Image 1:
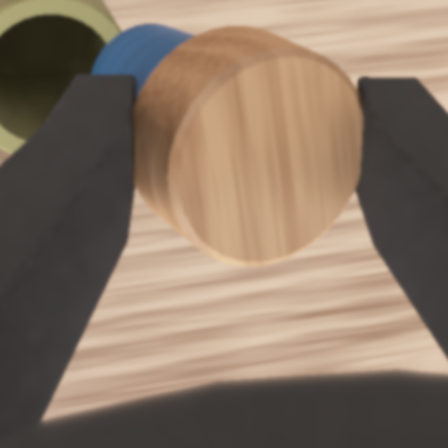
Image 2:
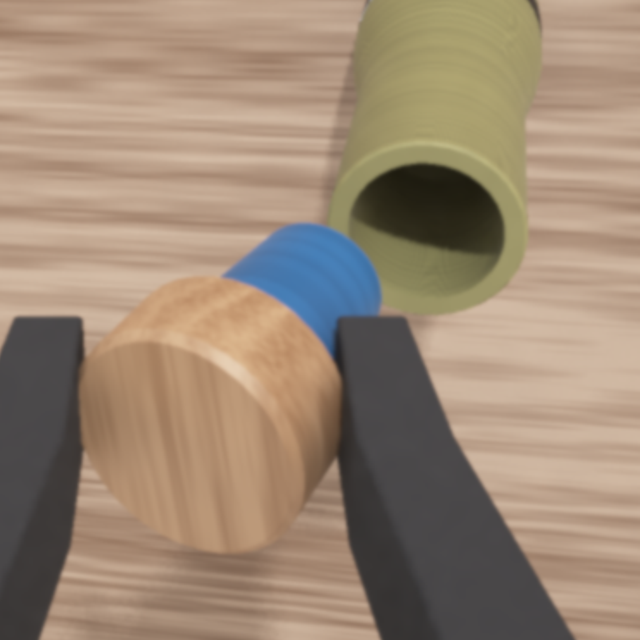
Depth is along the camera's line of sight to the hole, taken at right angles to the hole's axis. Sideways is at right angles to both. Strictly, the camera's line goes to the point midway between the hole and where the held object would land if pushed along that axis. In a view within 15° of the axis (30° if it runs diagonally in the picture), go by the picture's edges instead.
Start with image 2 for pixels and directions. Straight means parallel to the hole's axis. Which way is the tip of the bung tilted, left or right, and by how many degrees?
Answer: Right, 16 degrees
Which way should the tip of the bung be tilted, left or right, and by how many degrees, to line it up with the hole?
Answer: Left, 16 degrees
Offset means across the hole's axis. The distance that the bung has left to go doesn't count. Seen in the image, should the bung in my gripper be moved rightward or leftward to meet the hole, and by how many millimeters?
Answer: Rightward, 13.0 mm
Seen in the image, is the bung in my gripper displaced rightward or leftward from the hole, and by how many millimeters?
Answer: Leftward, 13.0 mm
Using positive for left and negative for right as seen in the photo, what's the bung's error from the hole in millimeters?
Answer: +13.0 mm
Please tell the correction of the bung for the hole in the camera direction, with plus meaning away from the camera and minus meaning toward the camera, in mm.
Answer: -4.0 mm
